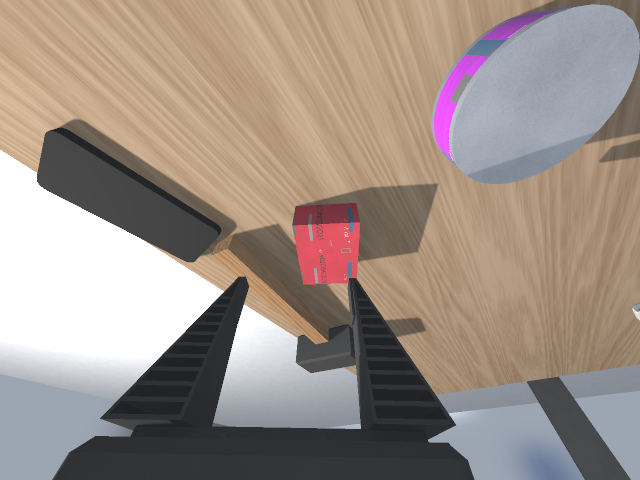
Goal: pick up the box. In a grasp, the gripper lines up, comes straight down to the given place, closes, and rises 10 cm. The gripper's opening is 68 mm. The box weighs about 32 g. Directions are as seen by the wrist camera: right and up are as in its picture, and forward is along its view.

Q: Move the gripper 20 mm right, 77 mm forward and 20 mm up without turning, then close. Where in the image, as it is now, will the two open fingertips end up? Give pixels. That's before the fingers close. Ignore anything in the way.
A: (291, 247) and (357, 248)

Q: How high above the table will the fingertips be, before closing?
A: 10 mm

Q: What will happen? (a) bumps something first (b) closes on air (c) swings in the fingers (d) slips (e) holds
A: e

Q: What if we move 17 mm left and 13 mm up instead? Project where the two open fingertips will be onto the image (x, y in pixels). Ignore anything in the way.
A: (223, 261) and (323, 263)

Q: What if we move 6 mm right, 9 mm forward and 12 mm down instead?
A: (260, 296) and (355, 297)
